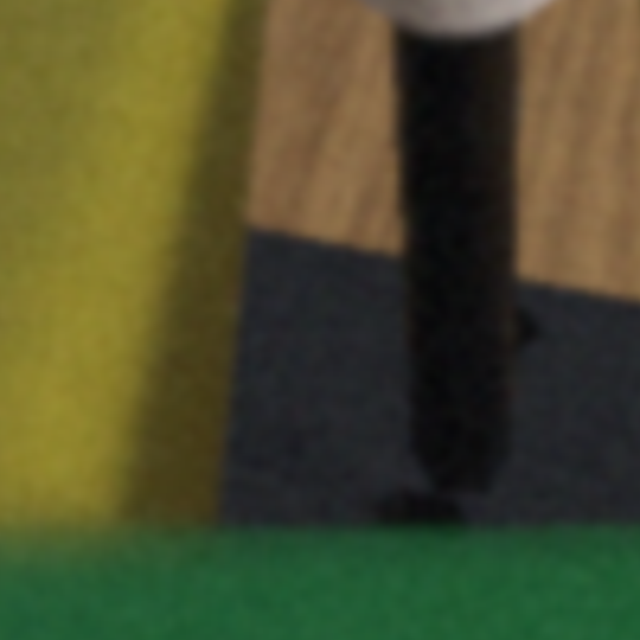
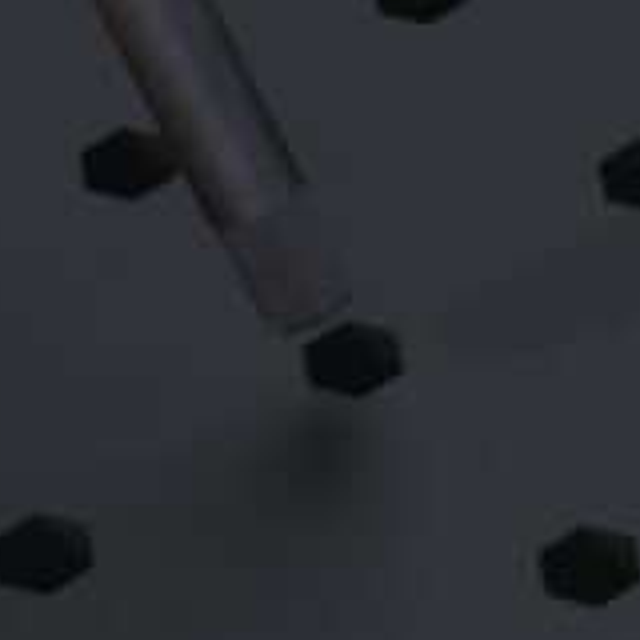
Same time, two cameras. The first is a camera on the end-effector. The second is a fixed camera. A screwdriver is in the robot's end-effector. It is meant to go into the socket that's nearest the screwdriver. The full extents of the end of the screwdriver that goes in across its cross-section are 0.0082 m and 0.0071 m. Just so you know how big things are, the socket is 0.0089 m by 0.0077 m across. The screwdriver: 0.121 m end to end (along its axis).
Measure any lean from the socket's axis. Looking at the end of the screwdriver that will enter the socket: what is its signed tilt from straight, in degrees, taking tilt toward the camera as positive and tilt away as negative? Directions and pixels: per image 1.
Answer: -30°

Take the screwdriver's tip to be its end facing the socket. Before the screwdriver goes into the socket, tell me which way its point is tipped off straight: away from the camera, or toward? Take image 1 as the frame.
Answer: Away

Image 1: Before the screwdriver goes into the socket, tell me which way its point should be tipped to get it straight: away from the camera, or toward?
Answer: Toward

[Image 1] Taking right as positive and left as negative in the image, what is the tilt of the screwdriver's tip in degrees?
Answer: 3°

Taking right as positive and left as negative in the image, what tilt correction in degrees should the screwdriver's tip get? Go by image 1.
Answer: -3°

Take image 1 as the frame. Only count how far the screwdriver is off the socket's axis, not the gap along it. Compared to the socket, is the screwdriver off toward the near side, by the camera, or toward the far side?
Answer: Toward the near side, 0.6 mm.

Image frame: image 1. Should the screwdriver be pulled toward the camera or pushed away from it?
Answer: pushed

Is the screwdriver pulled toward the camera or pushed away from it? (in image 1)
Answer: pulled

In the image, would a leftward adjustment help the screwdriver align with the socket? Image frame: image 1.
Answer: Yes

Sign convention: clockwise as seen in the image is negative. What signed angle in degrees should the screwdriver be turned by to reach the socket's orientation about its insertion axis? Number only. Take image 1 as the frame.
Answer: -15

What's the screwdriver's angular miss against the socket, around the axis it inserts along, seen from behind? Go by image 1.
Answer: 15 degrees counterclockwise

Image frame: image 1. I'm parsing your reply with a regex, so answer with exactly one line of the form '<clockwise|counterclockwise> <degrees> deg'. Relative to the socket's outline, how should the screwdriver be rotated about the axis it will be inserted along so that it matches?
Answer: clockwise 15 deg
